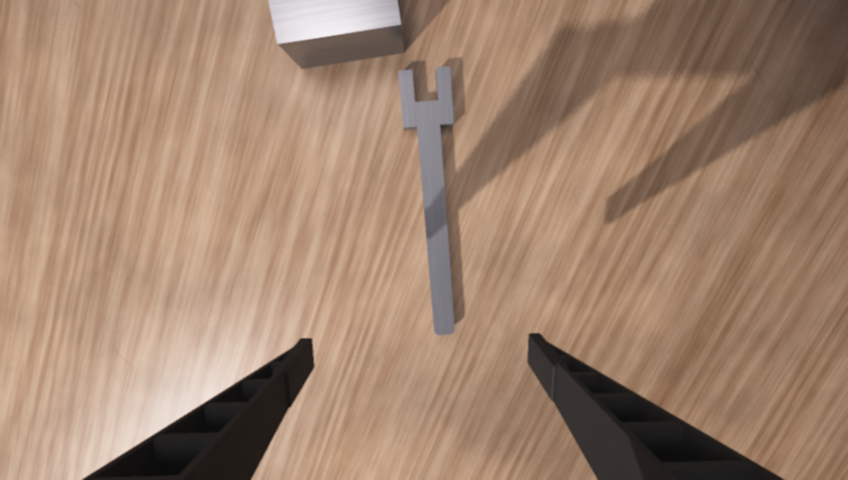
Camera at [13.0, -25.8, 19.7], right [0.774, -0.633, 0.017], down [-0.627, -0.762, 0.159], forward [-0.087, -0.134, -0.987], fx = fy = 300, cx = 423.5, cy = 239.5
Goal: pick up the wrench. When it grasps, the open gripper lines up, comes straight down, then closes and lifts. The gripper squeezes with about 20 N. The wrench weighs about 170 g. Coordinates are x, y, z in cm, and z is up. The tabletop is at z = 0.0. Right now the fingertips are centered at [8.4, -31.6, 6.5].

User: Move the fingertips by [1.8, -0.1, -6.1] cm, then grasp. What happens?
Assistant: It's held firmly, and lifts cleanly.

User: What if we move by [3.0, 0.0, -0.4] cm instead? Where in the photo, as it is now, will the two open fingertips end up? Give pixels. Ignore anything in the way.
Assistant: [364, 310] and [575, 306]

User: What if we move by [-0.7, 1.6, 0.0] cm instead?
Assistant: [279, 337] and [495, 333]

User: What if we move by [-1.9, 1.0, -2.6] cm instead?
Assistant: [291, 334] and [472, 331]

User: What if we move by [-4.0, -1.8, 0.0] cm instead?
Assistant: [277, 427] and [482, 422]

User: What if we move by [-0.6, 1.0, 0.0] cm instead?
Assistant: [288, 344] and [504, 340]

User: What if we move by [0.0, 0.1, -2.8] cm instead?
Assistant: [330, 325] and [508, 321]
